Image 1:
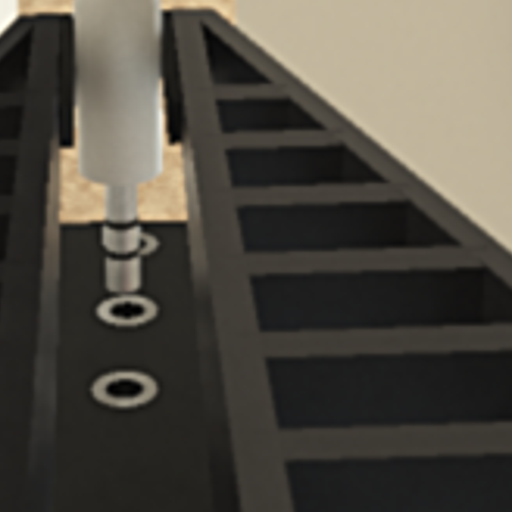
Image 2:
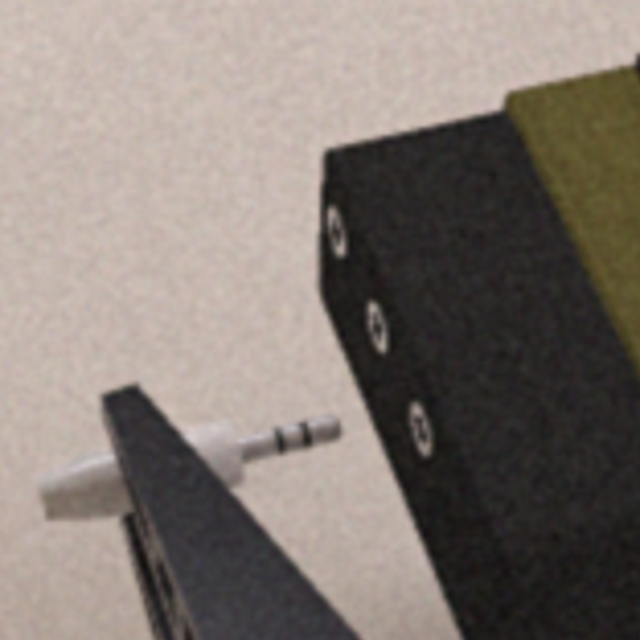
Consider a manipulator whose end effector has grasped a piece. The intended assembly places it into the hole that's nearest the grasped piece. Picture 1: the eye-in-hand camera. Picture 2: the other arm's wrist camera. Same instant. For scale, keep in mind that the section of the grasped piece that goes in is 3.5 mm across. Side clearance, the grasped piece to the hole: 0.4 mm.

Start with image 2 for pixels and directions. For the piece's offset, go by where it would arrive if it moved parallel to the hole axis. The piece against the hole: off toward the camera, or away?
away
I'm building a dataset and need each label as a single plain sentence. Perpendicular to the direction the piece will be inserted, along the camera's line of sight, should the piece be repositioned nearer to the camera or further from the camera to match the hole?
It should be repositioned nearer to the camera.
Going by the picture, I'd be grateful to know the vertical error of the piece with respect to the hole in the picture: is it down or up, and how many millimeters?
Up, 2.8 mm
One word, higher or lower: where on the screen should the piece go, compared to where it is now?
lower
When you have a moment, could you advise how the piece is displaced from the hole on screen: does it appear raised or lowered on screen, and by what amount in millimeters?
Raised, 2.8 mm
